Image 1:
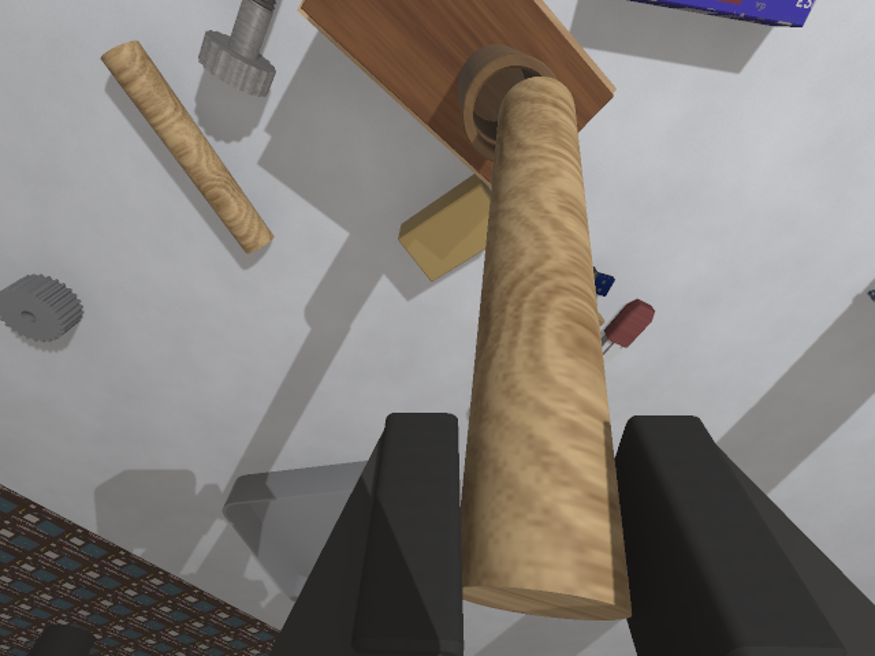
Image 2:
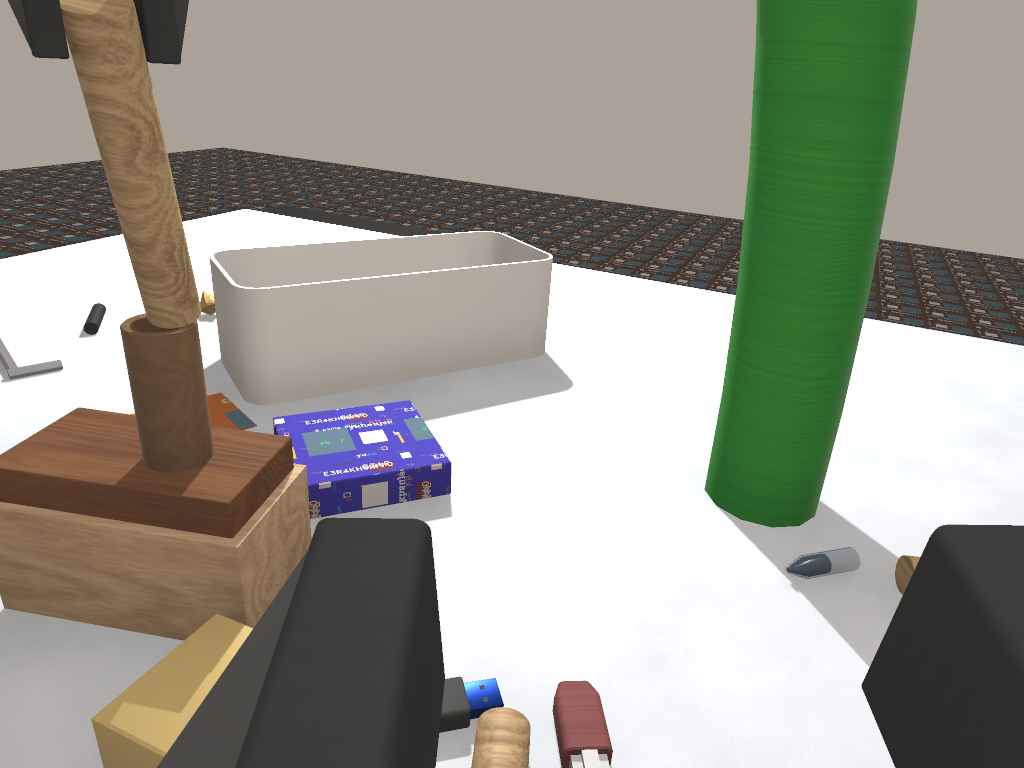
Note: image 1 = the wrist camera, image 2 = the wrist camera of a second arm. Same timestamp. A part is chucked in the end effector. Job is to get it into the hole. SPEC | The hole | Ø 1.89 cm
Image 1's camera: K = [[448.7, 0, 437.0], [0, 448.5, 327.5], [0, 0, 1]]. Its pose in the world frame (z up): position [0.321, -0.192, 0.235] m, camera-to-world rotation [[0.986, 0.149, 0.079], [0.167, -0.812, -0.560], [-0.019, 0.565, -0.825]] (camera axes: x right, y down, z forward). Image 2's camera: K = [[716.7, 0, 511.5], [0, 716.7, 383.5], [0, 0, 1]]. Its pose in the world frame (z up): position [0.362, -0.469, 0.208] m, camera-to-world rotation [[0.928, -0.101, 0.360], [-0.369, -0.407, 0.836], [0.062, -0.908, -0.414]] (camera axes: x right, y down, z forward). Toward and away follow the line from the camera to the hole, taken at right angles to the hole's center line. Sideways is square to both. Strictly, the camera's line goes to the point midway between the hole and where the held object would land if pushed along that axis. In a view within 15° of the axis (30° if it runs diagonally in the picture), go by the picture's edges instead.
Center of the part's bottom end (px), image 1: (536, 115)
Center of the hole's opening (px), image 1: (512, 113)
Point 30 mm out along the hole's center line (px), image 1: (531, 140)
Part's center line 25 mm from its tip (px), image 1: (536, 177)
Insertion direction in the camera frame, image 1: [0.02, -0.57, 0.82]
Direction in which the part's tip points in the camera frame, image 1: [0.13, -0.79, 0.60]
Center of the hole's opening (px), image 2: (159, 322)
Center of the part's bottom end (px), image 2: (174, 312)
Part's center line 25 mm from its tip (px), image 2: (159, 251)
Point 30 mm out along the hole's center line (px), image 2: (146, 236)
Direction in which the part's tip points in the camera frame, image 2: [-0.12, 0.72, 0.68]
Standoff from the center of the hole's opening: 3.0 mm
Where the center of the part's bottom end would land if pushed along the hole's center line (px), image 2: (175, 320)
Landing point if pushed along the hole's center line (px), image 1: (534, 113)
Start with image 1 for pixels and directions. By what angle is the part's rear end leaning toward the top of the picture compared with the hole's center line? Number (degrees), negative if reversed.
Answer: -17.8
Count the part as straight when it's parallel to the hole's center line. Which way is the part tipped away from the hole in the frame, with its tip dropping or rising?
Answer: rising
